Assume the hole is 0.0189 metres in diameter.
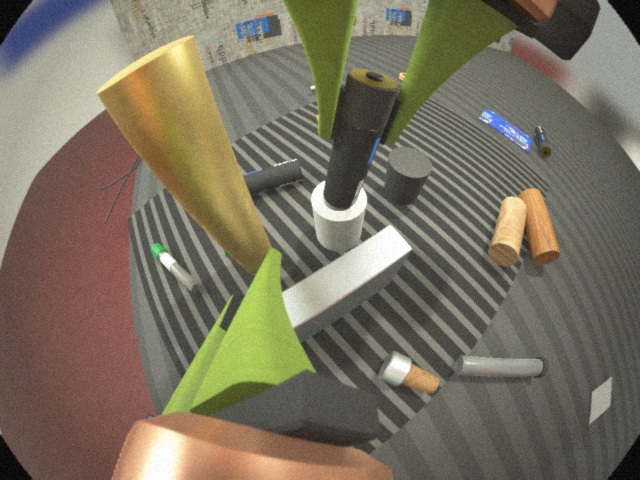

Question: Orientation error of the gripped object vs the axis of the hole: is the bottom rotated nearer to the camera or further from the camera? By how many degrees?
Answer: Nearer, 1 degree
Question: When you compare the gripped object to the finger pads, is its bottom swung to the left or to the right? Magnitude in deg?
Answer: 0 degrees
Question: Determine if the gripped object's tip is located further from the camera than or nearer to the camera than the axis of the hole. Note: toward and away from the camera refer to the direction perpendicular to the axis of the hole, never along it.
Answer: Nearer
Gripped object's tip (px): (340, 195)
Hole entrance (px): (339, 197)
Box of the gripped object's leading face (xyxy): [322, 182, 356, 209]
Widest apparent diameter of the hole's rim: 33 px
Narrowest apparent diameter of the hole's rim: 25 px
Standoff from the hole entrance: 9.8 mm
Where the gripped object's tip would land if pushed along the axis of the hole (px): (339, 206)
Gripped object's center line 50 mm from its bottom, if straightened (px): (340, 111)
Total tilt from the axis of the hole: 10 degrees
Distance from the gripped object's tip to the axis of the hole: 6.0 mm
